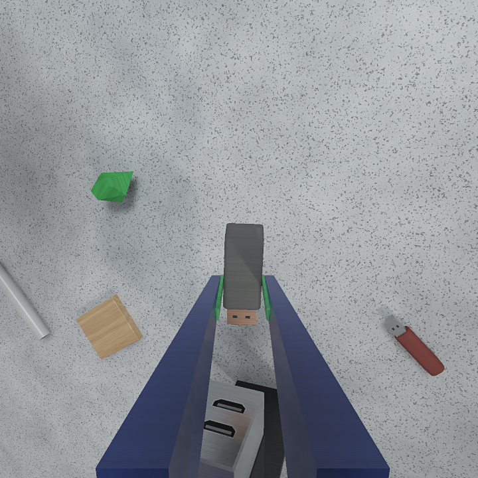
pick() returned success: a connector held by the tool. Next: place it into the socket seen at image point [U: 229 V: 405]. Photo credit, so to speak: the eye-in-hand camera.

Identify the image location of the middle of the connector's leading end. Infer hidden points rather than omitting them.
(241, 322)
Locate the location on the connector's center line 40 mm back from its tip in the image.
(244, 244)
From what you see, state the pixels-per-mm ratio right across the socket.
2.3
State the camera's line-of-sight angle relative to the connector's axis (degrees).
62°
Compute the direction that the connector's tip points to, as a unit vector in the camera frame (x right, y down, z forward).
[-0.04, 0.98, 0.22]
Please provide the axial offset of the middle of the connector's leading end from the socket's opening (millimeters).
27.0 mm
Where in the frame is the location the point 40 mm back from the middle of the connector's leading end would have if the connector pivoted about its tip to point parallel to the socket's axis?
(241, 244)
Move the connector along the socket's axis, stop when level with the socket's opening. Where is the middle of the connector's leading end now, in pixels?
(241, 370)
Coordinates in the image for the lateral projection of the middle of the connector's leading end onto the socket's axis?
(228, 351)
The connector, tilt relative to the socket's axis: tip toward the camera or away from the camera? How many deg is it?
Toward, 1°
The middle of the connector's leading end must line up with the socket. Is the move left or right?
Left
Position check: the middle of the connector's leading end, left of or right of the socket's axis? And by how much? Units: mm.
Right, 5.7 mm
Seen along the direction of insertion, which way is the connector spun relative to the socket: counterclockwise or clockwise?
It's spun counterclockwise.
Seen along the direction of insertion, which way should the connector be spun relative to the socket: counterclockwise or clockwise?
It should be spun clockwise.
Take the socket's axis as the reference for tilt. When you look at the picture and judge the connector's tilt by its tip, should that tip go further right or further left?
The tip should go further right.
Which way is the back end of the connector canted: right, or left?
It's canted right.
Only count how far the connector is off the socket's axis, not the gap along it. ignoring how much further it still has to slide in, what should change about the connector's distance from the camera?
make it closer
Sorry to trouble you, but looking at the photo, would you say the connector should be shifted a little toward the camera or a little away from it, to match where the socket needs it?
toward
